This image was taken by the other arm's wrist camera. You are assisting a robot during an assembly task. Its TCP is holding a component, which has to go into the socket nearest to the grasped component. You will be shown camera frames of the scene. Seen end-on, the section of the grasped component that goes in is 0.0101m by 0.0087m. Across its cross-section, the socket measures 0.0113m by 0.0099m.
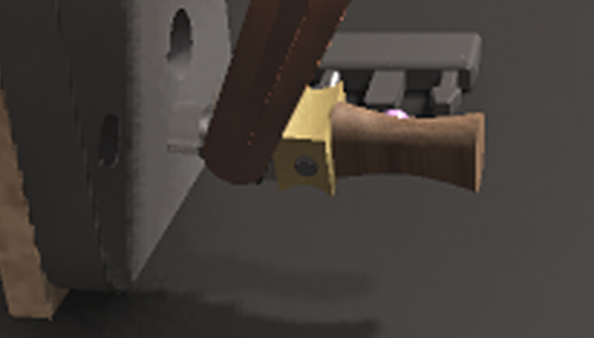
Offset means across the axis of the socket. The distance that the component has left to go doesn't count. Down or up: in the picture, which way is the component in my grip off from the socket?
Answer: up
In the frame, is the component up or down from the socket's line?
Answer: It's up from the line in the frame.
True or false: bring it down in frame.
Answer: True
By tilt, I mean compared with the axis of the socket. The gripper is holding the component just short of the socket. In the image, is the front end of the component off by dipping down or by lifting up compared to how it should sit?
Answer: up
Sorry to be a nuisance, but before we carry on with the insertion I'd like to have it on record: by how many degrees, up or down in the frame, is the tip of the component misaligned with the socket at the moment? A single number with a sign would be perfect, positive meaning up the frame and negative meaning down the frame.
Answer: +3°
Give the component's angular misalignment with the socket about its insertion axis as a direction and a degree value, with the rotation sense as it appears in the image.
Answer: anticlockwise 20 deg
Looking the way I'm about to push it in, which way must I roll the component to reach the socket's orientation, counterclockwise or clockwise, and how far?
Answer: Clockwise, 20°.
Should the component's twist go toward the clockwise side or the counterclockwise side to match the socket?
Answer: clockwise
